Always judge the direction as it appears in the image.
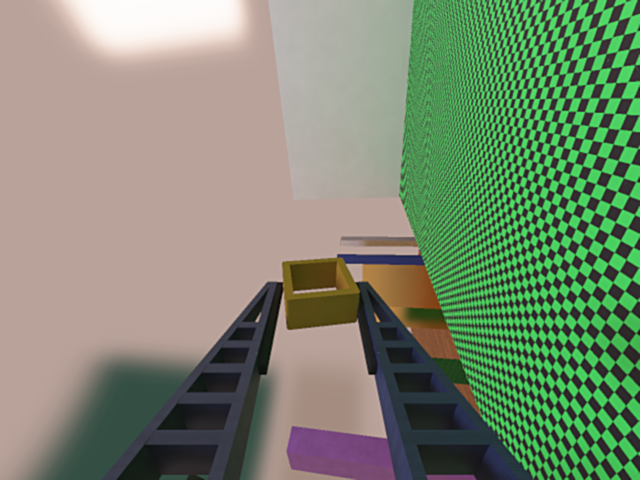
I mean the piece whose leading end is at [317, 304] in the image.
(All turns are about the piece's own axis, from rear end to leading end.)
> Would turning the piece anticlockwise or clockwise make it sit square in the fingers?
Clockwise
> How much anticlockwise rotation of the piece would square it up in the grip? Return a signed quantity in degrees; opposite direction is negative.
-9
